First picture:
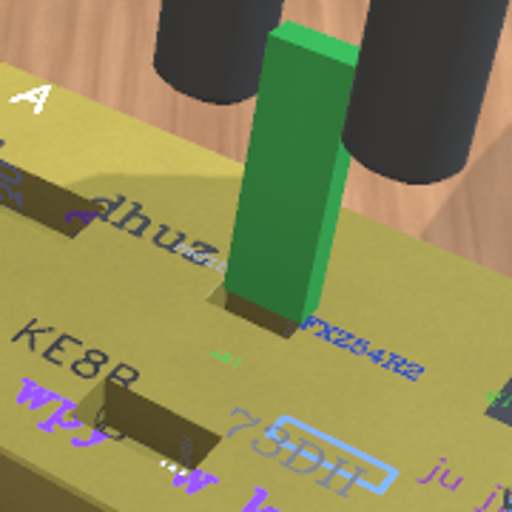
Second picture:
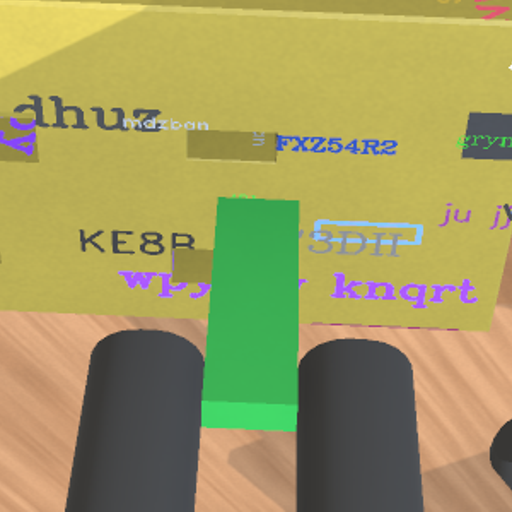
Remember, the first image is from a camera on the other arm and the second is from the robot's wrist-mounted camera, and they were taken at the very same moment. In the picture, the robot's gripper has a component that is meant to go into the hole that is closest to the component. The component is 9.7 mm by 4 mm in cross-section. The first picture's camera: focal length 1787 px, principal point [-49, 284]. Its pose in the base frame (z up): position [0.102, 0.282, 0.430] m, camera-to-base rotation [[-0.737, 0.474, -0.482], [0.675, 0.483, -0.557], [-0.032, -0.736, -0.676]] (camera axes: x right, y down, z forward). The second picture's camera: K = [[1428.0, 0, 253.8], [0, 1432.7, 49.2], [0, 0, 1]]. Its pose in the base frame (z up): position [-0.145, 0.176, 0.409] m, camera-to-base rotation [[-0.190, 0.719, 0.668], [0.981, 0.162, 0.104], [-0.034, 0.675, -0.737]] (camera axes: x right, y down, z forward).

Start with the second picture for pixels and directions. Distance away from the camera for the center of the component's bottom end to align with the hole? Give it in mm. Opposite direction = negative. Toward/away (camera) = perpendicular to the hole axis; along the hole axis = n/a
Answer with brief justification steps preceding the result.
The second picture: tip at [257, 211], hole at [231, 146]
The first picture: tip at [270, 298], hole at [257, 306]
Let g be the gap along the axis, d the offset away from the second picture's camera, and s the offset to the right in the second picture
s ≈ 3.6 mm
In the second picture it looks 7.5 mm out along the axis: 0.73 g + 0.69 d - 0.01 s = 7.5
In the first picture it looks 1.0 mm out along the axis: 0.73 g - 0.6 d - 0.31 s = 1.0
Solving: g = 6.4 mm, d = 4.2 mm
So: -4.2
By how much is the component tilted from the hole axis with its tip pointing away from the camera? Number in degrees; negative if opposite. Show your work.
If it were straight, the component would be seen about 49° from end-on
It's seen about 41° from end-on
Its rear end leans 49 - 41 = 8° closer to the camera, so its tip points farther from the camera
So: 8
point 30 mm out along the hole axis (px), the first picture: [281, 93]
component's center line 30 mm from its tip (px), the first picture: [318, 56]
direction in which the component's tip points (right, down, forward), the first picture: [-0.05, 0.80, 0.59]
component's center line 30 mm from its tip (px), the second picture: [249, 405]
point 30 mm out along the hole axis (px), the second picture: [218, 353]
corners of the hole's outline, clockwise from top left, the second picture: [186, 130], [276, 134], [275, 163], [186, 159]
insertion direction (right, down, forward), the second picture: [0.03, -0.68, 0.74]
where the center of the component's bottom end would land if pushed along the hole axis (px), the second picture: [259, 171]
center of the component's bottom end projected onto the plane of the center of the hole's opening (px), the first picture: [265, 340]
